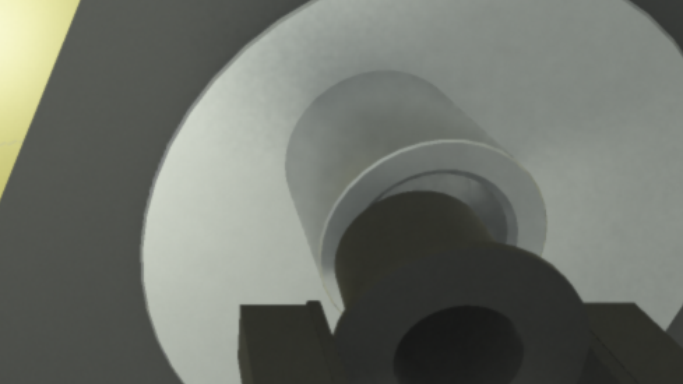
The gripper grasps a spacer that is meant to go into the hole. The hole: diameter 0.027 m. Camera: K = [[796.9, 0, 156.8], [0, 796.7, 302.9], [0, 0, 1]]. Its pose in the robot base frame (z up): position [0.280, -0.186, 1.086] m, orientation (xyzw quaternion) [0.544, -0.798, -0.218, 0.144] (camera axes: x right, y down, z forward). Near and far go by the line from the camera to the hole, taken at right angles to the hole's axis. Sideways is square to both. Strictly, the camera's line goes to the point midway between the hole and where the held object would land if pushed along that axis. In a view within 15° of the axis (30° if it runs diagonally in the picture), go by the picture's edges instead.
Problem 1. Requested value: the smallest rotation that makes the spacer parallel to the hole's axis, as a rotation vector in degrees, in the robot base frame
[3, -1, 0]

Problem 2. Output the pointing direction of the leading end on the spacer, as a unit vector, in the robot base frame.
[-0.01, -0.05, -1.00]

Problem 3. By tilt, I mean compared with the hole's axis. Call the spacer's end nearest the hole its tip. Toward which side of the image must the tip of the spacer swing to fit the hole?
Left

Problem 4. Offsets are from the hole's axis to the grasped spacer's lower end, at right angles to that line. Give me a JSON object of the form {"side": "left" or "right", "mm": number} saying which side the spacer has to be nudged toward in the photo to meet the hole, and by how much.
{"side": "right", "mm": 4.1}

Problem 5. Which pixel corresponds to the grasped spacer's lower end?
(410, 260)

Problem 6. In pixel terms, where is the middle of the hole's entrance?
(431, 248)

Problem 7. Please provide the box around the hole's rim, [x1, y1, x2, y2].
[355, 176, 510, 314]

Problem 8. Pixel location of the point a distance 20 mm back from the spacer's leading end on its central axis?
(439, 320)

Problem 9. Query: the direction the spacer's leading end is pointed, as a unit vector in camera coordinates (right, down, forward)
[0.05, -0.51, 0.86]

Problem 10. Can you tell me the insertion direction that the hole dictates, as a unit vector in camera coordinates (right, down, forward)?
[0.01, -0.50, 0.86]

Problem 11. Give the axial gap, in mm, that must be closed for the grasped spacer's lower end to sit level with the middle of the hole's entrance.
2.1 mm

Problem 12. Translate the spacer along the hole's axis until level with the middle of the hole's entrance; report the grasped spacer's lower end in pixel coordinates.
(407, 255)
